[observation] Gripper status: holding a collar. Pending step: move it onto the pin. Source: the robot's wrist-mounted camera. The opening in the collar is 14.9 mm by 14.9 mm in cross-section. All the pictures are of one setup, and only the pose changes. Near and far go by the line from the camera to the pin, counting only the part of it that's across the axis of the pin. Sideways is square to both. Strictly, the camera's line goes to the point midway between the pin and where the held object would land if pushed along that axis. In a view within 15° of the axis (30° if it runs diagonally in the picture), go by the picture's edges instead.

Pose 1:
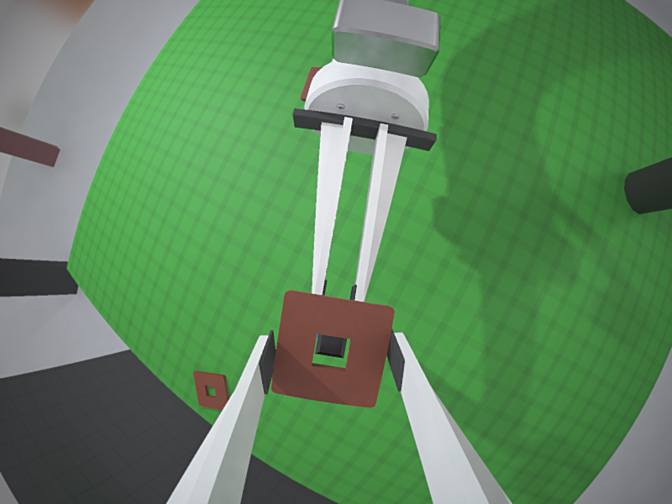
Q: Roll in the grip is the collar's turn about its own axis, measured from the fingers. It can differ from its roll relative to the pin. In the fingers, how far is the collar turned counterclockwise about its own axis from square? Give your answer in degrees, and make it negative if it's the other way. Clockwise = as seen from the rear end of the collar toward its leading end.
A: -11
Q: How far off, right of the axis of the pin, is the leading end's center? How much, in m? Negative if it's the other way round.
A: -0.0002
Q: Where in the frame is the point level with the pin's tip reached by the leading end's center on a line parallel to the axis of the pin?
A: (331, 343)

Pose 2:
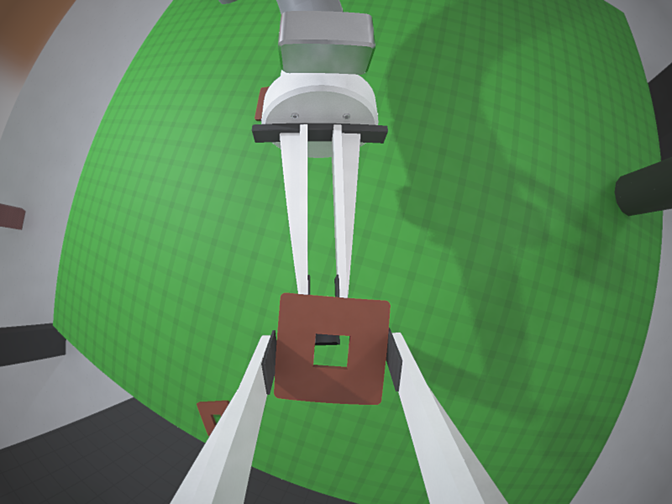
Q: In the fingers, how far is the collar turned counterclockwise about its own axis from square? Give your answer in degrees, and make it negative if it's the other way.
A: -6
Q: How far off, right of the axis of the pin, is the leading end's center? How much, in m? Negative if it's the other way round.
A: 0.0016
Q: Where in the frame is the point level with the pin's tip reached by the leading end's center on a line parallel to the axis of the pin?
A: (328, 342)

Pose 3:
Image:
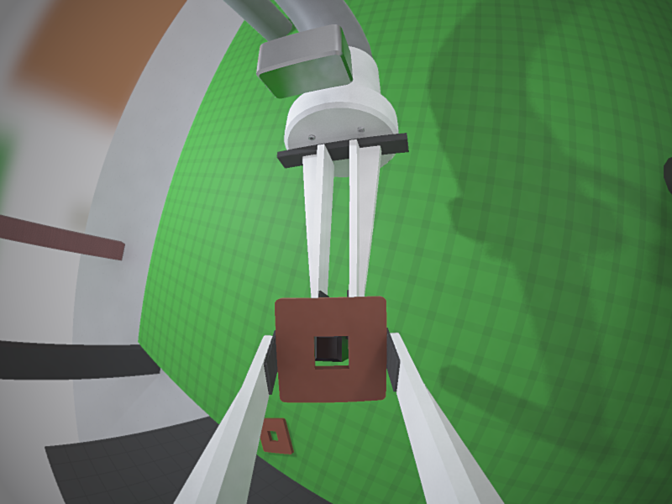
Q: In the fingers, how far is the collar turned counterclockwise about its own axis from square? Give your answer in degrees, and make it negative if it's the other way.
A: 0
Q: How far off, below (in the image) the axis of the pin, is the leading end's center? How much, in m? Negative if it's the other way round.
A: 0.0017
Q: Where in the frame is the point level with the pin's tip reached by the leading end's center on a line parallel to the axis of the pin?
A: (338, 347)

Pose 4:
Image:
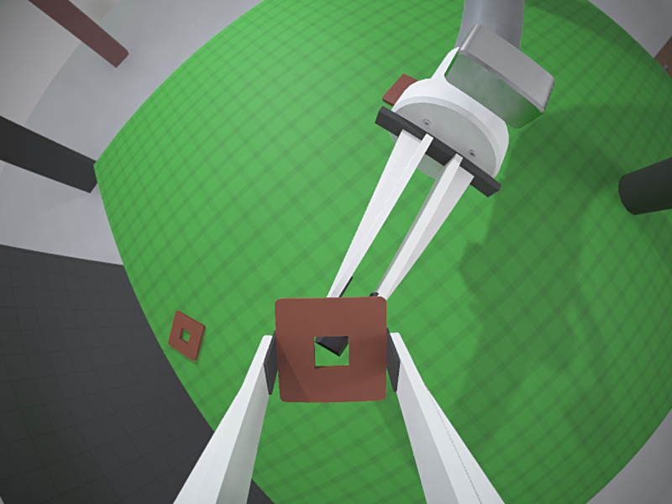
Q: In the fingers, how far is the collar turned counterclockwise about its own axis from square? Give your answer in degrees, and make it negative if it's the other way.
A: 0
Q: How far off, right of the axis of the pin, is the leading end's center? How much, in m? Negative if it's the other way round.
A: -0.0016
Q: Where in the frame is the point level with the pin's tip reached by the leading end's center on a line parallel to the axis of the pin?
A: (331, 343)

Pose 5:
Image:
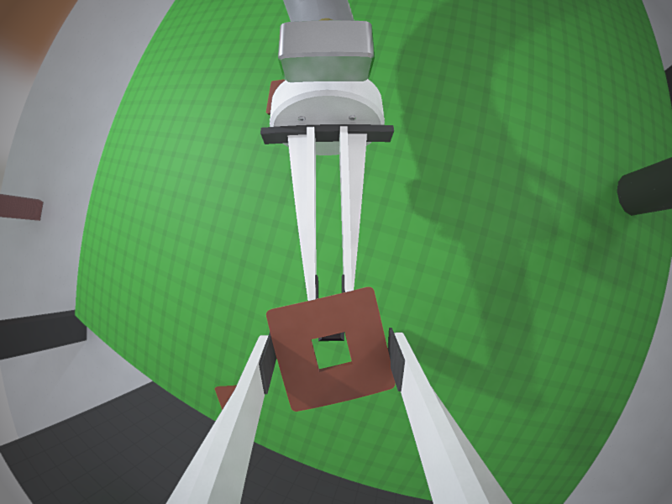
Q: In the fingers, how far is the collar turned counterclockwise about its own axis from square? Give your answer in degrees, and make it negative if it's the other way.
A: 12
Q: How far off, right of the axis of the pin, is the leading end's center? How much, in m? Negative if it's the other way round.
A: 0.0000
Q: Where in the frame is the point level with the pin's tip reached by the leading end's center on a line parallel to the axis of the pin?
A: (331, 335)

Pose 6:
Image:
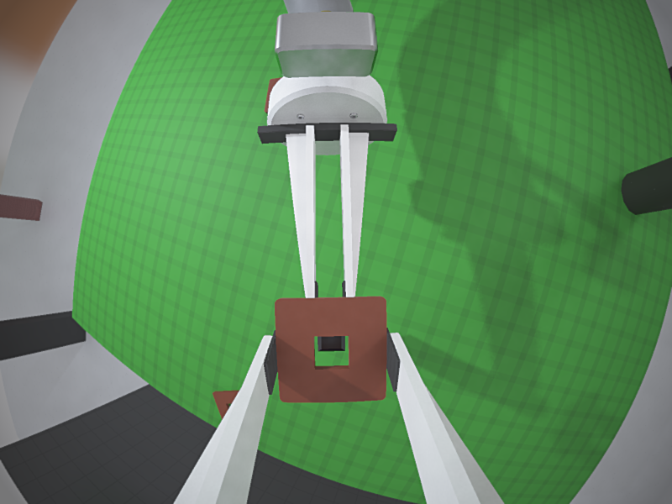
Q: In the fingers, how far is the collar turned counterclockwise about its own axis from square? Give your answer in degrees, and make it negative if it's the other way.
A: 0
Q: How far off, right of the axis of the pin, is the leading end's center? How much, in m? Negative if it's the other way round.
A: 0.0000
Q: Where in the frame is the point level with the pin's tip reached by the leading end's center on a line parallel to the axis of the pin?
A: (331, 339)

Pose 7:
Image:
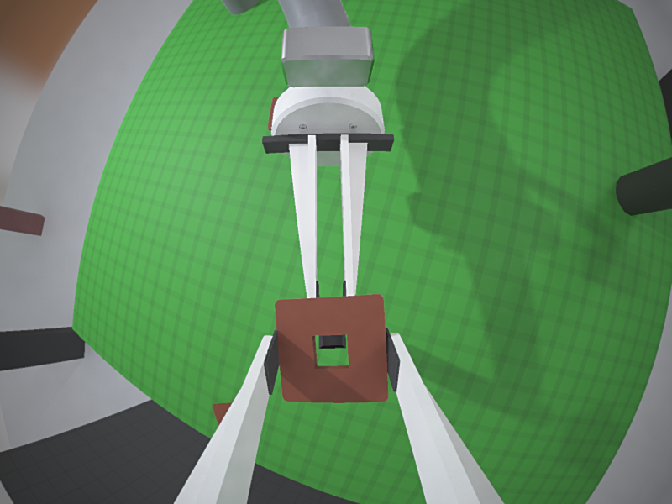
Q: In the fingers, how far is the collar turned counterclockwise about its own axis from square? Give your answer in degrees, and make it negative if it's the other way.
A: 2
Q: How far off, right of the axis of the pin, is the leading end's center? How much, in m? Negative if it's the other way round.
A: 0.0000
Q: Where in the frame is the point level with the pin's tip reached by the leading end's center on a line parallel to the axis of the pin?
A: (332, 341)

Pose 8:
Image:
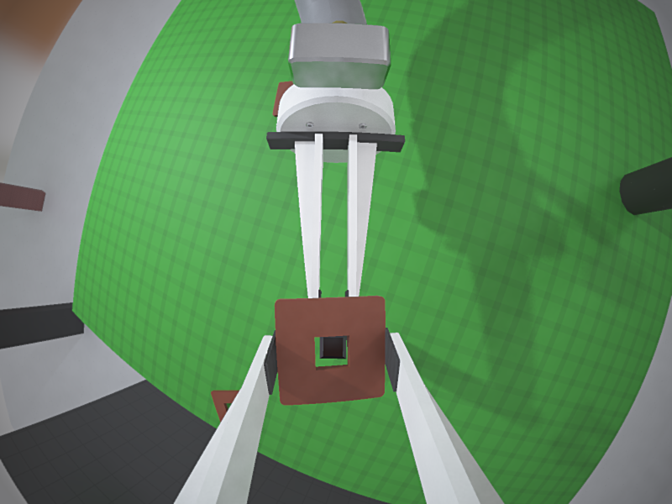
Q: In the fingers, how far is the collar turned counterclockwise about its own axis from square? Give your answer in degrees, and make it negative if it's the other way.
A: 0
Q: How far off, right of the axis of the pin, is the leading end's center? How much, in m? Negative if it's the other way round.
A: -0.0013
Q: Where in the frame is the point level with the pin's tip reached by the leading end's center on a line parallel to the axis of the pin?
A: (330, 338)
